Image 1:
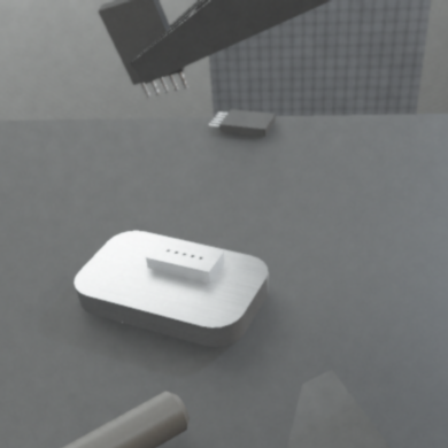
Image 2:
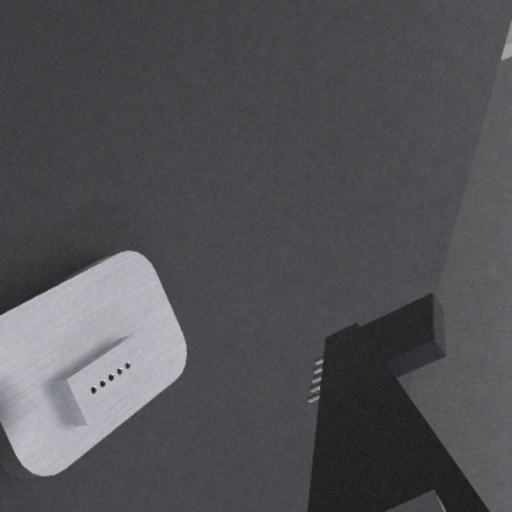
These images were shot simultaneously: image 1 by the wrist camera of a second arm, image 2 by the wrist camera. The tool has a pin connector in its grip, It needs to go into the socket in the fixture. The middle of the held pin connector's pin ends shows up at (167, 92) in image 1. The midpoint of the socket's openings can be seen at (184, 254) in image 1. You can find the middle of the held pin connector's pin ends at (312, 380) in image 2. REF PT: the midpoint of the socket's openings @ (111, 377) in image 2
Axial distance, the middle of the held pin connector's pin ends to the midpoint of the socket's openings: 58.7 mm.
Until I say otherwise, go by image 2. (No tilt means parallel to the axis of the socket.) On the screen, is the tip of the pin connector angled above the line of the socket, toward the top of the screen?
No
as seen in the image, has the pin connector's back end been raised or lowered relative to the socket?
it's been raised.
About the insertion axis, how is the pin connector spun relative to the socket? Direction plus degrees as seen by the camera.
CCW 14°
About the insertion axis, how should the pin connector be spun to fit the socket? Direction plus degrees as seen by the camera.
CW 14°
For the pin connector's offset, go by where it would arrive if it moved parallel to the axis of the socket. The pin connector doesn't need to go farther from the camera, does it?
No, it doesn't.
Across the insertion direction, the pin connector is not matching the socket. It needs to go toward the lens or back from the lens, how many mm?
Toward the lens, 9 mm.
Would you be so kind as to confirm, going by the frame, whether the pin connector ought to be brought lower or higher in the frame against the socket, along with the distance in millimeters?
Higher, 8 mm
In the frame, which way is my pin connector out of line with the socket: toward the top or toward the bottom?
bottom
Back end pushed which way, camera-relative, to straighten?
Toward the camera.
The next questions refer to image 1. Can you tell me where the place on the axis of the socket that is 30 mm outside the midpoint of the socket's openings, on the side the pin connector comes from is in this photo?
(175, 185)
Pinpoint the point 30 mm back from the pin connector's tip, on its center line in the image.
(128, 6)
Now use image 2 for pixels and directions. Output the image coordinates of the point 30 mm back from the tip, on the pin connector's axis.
(429, 327)
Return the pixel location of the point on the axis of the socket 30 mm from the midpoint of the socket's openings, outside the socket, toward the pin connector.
(190, 363)
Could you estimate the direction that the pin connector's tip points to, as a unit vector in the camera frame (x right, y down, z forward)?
[-0.77, 0.47, 0.43]
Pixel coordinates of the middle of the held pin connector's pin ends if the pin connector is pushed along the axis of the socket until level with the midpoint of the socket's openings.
(140, 404)
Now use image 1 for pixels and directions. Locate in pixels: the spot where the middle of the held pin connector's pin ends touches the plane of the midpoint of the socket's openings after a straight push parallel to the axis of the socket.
(185, 235)
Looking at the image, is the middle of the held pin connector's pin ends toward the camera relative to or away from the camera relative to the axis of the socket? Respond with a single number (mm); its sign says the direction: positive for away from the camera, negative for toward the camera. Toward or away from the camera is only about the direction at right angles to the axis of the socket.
13
